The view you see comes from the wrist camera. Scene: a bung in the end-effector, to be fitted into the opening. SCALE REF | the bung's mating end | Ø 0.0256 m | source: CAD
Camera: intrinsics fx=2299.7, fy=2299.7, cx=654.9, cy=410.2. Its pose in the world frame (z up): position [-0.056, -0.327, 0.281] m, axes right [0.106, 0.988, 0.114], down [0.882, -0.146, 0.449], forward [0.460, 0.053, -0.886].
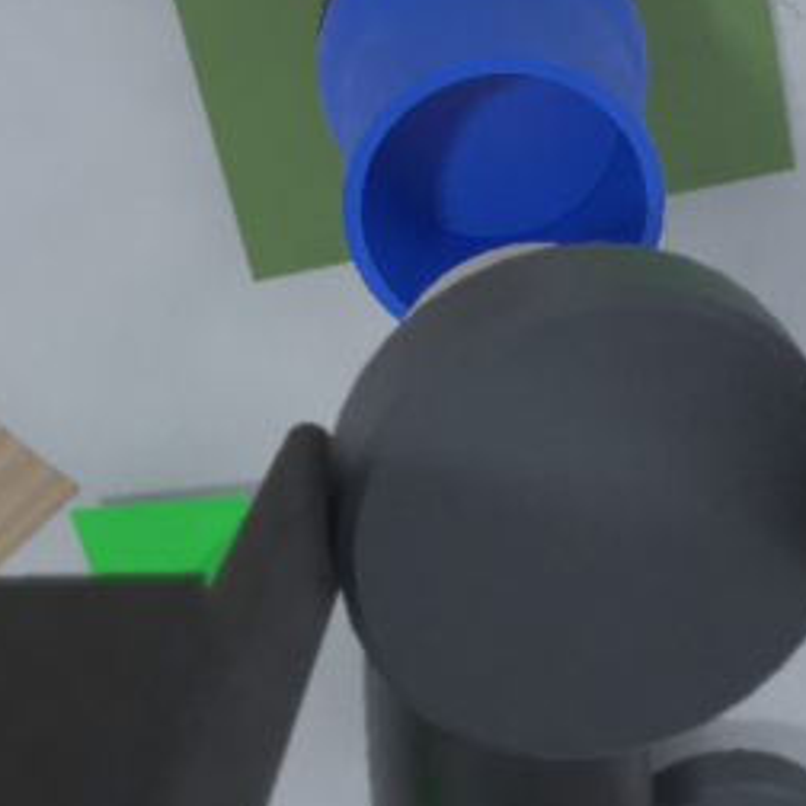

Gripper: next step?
Swing the bung's rear end 8 degrees left, pivoting on its leading end. Then push it straight in.
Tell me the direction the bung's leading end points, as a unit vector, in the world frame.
[0.01, -0.13, -0.99]
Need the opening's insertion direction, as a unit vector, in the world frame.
[0.00, 0.00, -1.00]
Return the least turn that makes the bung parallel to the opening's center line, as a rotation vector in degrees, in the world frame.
[8, 0, 0]
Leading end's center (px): (530, 379)
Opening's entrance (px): (504, 210)
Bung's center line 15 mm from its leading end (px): (571, 466)
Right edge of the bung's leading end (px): (670, 350)
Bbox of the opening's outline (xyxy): [361, 73, 647, 340]
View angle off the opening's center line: 22 degrees
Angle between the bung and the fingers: 17 degrees
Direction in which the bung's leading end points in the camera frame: [-0.24, -0.42, 0.87]
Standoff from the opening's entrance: 35 mm
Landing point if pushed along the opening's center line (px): (504, 210)
